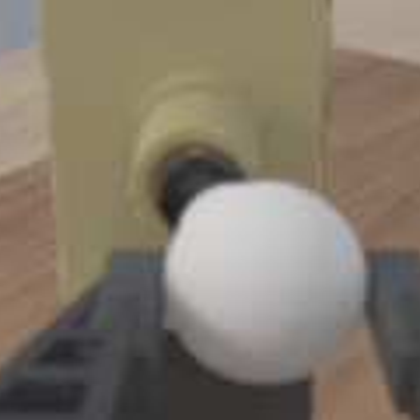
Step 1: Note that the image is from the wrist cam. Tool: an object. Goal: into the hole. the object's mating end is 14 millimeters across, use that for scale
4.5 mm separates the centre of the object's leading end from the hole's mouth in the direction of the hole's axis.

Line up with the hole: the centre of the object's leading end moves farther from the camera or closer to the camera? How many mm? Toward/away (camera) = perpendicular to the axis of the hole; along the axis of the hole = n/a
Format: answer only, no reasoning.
Farther, 1 mm
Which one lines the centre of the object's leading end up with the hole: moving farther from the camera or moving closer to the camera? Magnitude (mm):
Farther, 1 mm
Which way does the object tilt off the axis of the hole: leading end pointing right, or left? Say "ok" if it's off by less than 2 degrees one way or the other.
Left
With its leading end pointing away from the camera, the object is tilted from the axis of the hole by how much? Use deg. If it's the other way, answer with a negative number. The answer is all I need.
2.6
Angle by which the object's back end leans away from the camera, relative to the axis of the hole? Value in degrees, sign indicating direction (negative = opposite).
-2.6
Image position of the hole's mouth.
[196, 187]
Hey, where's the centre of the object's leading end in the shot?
[200, 192]
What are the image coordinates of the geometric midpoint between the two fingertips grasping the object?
[263, 274]
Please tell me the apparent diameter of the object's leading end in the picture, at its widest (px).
89 px
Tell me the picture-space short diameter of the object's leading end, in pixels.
78 px
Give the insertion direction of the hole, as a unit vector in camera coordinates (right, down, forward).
[0.00, -0.44, 0.90]
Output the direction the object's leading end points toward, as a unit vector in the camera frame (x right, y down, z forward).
[-0.30, -0.40, 0.87]
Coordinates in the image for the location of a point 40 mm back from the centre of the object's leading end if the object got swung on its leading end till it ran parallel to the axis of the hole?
[193, 338]
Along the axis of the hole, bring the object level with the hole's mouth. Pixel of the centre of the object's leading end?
[200, 180]
